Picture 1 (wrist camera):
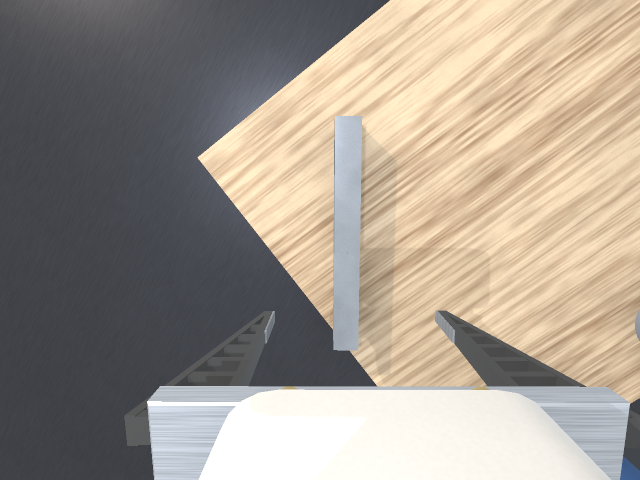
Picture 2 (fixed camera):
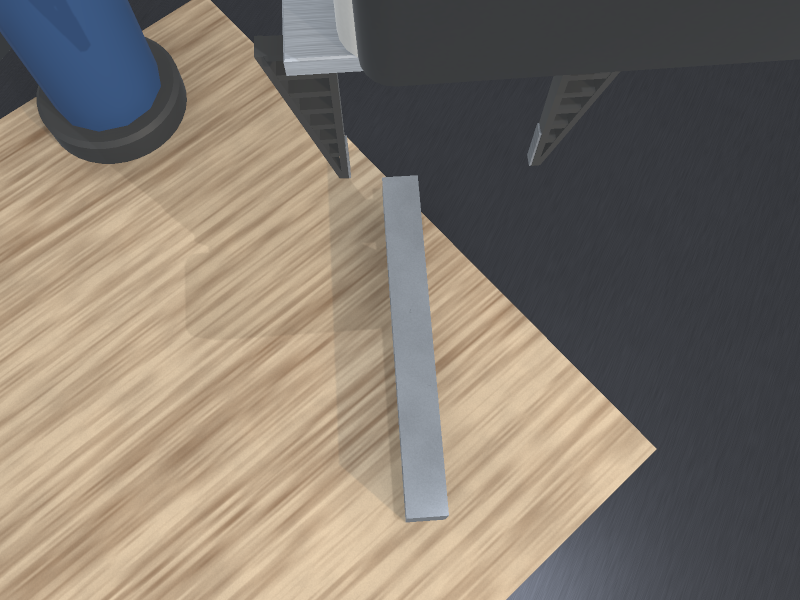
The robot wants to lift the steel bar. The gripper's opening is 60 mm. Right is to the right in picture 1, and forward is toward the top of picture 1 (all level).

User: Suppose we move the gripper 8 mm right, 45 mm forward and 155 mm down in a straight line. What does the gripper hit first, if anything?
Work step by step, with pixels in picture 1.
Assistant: Path of the gripper's tip: [354, 316] to [350, 190]
Height above the table: 185 mm to 29 mm
Nothing is in the way.
Answer: Nothing
